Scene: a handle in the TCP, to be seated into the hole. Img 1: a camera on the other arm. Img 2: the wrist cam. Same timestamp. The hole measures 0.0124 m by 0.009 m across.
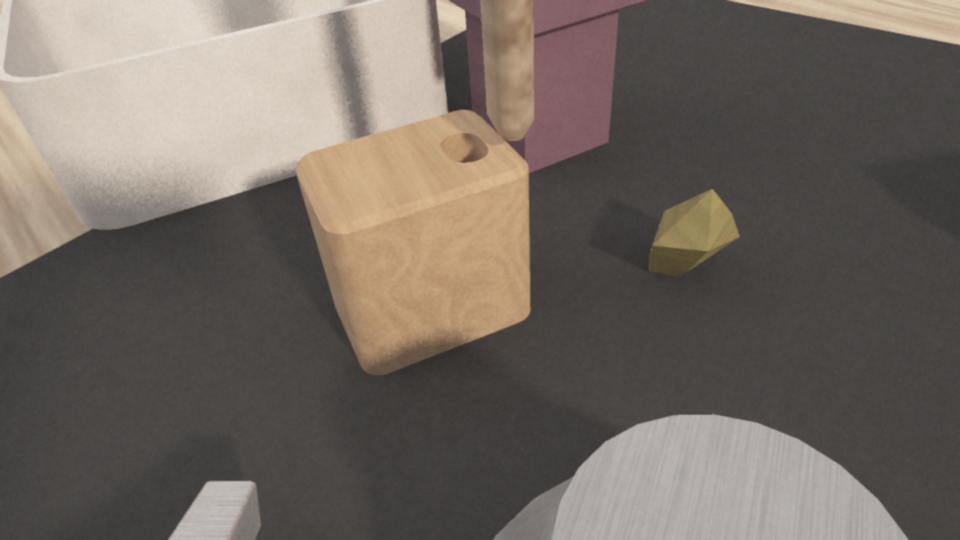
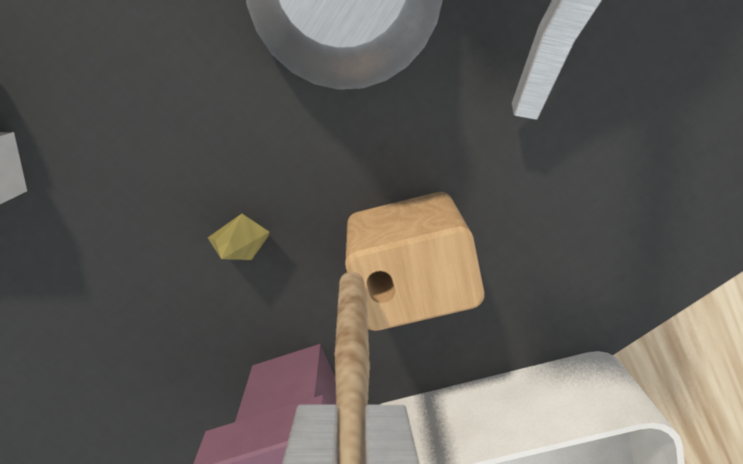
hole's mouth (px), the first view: [464, 147]
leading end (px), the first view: [510, 132]
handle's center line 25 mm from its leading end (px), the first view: [506, 11]
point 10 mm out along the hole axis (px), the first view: [460, 104]
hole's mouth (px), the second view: [380, 287]
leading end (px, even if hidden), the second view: [353, 282]
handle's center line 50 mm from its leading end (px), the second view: [352, 370]
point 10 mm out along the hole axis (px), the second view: [382, 300]
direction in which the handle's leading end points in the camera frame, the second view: [-0.02, -0.35, 0.94]
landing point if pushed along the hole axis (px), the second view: [353, 276]
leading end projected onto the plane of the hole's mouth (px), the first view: [511, 150]
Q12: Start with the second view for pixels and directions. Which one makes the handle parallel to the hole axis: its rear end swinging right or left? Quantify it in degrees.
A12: 0°
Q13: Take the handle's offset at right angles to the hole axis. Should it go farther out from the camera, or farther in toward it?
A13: Farther out from the camera, 4.4 mm.
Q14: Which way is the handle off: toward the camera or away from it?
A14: Toward the camera, 4.4 mm.
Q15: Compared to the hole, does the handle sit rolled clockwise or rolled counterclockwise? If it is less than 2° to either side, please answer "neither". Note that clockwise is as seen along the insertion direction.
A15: neither
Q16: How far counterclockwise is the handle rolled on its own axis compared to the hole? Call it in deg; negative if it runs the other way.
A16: 0
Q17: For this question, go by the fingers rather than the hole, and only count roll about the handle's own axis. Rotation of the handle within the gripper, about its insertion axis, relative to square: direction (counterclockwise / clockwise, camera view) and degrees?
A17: counterclockwise, 15°
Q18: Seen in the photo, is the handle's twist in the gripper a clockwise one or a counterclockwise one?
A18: It's a counterclockwise twist.
